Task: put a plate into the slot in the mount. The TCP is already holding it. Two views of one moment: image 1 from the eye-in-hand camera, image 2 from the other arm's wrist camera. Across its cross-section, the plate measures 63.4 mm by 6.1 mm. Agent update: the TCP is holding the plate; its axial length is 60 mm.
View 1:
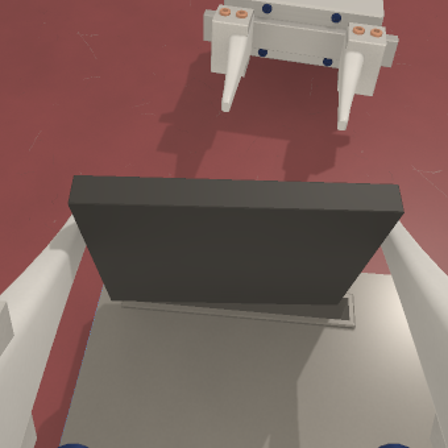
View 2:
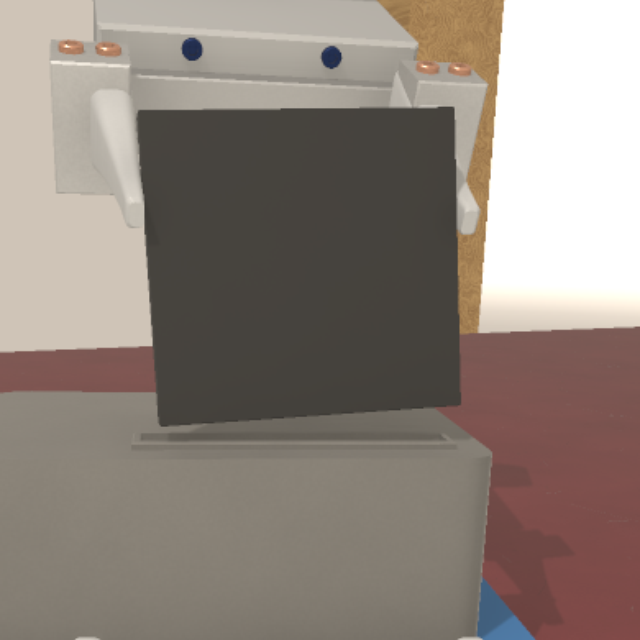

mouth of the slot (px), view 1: [238, 299]
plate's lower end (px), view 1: [225, 292]
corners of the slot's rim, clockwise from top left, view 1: [132, 279], [348, 297], [349, 320], [127, 300]
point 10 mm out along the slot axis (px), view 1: [238, 284]
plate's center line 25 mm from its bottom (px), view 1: [229, 260]
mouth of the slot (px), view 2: [294, 437]
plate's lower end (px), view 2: [311, 414]
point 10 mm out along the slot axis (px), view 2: [295, 389]
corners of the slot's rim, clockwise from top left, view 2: [140, 433], [439, 433], [447, 440], [139, 440]
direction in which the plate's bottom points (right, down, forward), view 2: [0.05, 0.99, 0.16]
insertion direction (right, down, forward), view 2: [-0.02, 0.96, 0.26]
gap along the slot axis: 5 mm
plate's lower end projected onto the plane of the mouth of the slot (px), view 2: [311, 436]
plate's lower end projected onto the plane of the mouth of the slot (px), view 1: [225, 299]
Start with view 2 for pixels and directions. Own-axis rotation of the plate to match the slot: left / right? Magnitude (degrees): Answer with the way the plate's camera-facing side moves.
5 degrees left
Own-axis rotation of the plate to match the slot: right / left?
left
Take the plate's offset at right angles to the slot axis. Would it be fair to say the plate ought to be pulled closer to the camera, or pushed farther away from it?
pulled
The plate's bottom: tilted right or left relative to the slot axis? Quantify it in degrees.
4 degrees right
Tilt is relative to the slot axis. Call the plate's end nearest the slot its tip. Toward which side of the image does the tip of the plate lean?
Right
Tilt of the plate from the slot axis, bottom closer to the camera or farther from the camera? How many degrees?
6 degrees closer
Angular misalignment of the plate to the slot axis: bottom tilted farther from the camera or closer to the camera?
closer
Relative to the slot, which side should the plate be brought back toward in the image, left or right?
Left
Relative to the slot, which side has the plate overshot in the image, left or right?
Right
